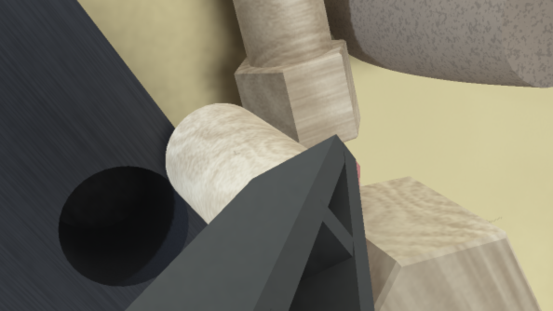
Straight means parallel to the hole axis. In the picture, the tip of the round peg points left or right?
left
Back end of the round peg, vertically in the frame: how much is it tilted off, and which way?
5°, down
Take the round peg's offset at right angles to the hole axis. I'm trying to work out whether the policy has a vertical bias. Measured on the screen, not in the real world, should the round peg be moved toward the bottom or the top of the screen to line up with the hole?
Bottom
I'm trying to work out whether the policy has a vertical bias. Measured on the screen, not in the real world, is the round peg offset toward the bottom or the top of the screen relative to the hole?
Top
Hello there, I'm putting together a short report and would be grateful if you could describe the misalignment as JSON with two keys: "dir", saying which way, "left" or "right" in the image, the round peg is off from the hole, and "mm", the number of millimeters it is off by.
{"dir": "right", "mm": 17.0}
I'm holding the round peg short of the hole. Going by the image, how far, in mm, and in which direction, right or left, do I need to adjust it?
17.0 mm, left
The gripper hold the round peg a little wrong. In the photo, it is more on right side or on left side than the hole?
Right side
